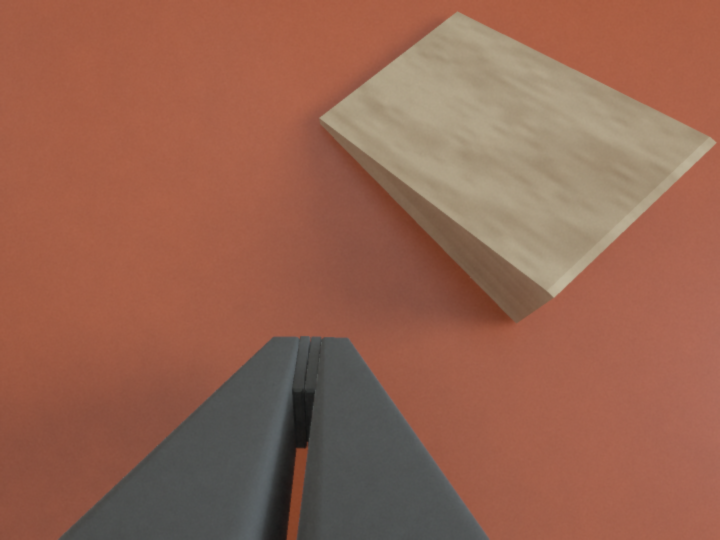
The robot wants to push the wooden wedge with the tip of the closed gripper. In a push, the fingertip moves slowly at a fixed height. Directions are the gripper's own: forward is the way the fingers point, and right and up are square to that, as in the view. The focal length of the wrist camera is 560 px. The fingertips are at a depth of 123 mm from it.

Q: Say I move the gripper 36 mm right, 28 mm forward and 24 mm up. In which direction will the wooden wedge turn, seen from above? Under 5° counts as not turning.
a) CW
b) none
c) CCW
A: b
